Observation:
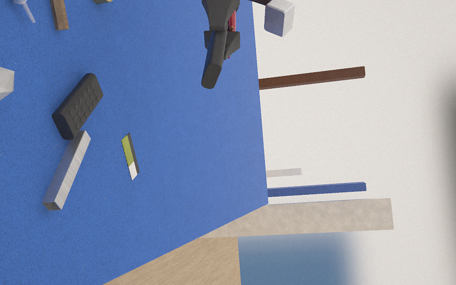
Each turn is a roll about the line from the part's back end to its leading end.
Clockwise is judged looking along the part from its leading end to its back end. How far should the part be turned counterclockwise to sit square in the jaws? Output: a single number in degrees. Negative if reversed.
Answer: 20
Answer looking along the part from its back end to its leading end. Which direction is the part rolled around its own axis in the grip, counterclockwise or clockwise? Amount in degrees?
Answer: 20 degrees counterclockwise
